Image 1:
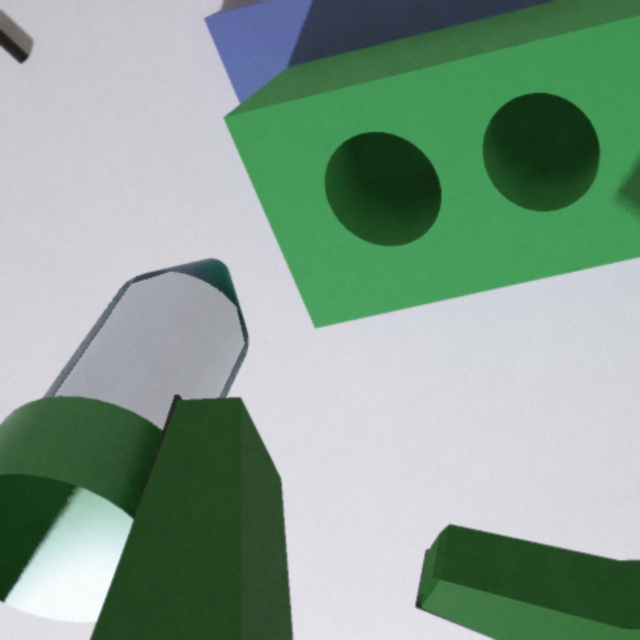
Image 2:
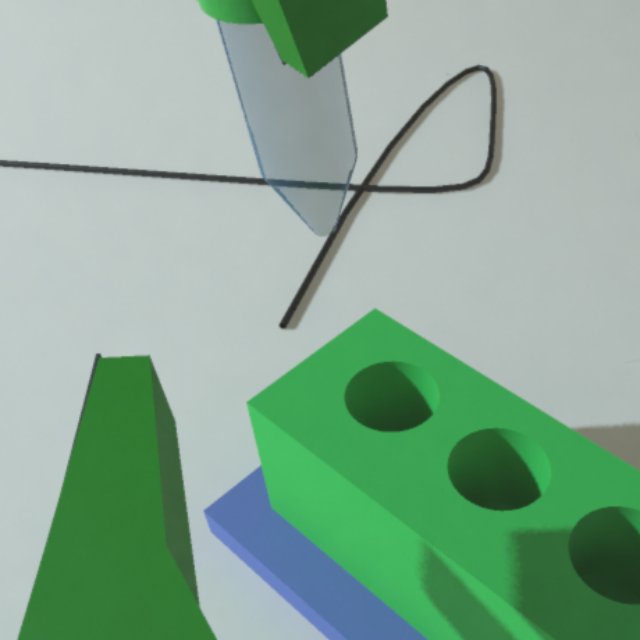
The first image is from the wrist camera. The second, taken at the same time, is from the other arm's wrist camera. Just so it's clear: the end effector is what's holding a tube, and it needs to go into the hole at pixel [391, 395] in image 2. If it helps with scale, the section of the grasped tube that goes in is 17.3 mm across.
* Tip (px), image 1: [214, 271]
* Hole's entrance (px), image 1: [383, 190]
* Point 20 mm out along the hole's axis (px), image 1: [359, 231]
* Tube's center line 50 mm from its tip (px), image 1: [80, 503]
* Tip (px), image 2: [324, 228]
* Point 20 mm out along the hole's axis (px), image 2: [389, 324]
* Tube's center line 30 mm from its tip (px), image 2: [290, 82]
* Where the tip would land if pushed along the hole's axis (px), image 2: [336, 346]
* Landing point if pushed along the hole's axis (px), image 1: [274, 201]
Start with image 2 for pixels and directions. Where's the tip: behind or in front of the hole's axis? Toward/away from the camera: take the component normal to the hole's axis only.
Behind
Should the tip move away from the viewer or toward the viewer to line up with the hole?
Toward
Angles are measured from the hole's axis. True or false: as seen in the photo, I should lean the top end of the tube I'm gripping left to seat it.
False
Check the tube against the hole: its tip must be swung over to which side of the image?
Left
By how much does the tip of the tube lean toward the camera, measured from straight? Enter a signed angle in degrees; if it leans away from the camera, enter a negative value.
-4°
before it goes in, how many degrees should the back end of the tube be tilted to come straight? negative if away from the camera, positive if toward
-4°
